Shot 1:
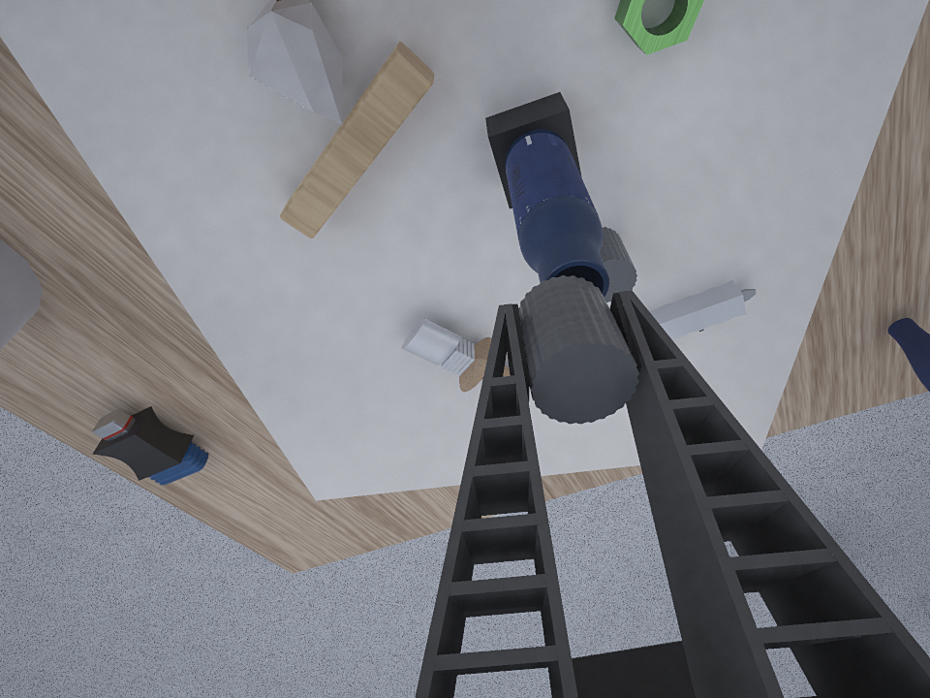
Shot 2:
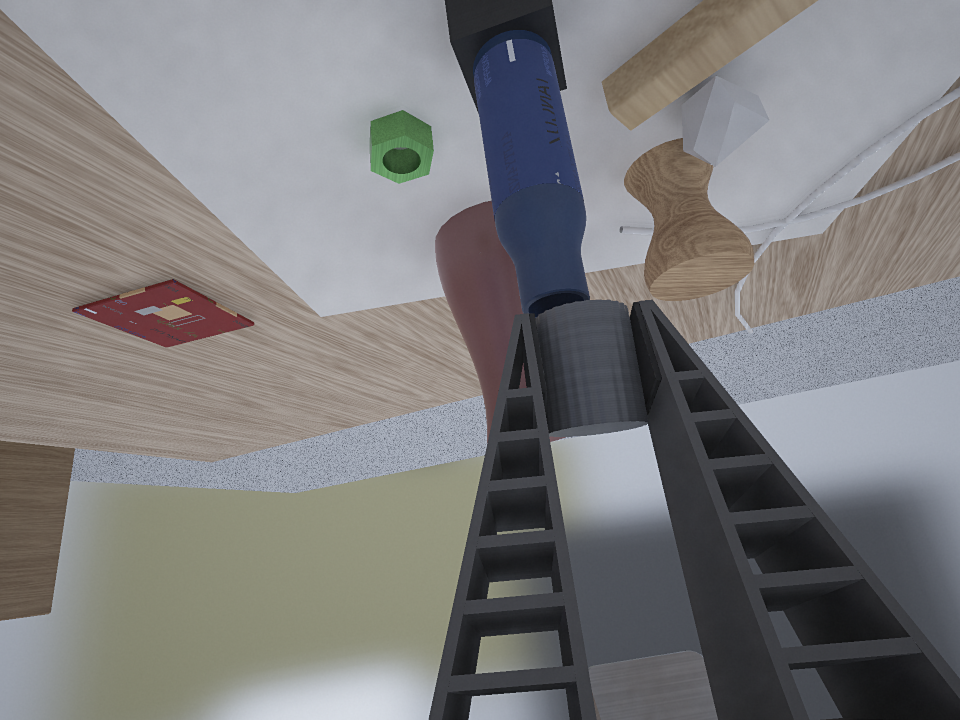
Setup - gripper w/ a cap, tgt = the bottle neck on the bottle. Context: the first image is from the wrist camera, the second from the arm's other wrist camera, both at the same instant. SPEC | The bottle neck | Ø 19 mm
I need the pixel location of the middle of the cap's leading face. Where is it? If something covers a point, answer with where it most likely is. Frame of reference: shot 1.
(560, 315)
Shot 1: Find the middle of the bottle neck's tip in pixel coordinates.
(576, 288)
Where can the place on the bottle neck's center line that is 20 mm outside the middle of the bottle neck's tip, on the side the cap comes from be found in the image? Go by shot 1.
(590, 334)
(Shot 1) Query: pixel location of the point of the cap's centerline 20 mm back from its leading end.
(575, 359)
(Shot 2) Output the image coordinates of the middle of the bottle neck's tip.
(556, 306)
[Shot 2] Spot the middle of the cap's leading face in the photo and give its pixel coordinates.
(579, 317)
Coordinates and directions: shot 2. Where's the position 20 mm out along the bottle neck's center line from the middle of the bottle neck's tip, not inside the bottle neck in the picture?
(568, 374)
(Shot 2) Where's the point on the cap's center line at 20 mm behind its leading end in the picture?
(590, 390)
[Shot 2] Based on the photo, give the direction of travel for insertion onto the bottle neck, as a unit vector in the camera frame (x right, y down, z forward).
[-0.11, -0.93, 0.34]
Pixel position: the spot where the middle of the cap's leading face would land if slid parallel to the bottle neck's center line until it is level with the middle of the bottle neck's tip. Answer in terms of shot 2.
(575, 297)
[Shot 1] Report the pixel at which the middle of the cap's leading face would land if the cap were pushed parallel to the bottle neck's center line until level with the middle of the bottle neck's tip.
(557, 302)
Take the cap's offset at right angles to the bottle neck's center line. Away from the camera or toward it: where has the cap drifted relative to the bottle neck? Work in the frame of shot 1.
Away from it
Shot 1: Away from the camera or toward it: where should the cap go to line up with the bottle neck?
Toward it
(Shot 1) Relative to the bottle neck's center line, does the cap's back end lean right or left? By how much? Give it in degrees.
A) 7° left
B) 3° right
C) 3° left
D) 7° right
B
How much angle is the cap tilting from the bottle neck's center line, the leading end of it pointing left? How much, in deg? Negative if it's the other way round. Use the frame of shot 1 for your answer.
3
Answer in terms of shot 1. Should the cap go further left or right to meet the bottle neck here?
right
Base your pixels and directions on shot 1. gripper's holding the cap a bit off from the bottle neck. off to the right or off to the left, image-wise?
to the left
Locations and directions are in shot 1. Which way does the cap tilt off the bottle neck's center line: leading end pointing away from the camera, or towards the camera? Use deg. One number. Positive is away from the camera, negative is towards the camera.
4
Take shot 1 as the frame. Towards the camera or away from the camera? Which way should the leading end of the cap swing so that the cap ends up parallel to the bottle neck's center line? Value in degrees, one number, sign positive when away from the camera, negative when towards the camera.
-4
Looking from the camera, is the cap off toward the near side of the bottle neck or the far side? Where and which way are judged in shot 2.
Near side
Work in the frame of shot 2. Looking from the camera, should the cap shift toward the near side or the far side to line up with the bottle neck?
Far side
